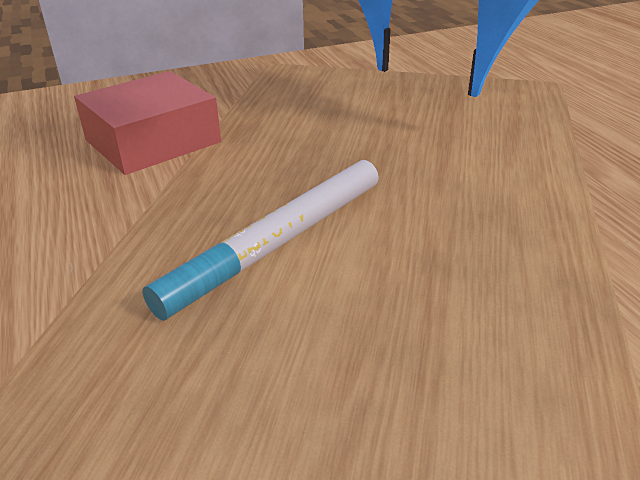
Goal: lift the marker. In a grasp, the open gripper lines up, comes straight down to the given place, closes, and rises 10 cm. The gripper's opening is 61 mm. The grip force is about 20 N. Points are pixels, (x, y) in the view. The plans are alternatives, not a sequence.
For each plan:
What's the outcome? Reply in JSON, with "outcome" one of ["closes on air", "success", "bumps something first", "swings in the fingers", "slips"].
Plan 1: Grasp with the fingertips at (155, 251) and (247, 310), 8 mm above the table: {"outcome": "success"}
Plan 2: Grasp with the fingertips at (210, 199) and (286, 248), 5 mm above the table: {"outcome": "success"}
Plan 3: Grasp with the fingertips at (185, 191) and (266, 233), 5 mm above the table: {"outcome": "bumps something first"}
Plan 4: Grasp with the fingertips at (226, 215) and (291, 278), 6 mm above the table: {"outcome": "success"}
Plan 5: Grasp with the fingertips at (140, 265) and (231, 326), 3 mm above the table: {"outcome": "success"}
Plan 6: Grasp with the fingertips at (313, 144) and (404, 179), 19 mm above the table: {"outcome": "closes on air"}
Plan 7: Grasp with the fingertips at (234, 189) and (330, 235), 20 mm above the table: {"outcome": "closes on air"}
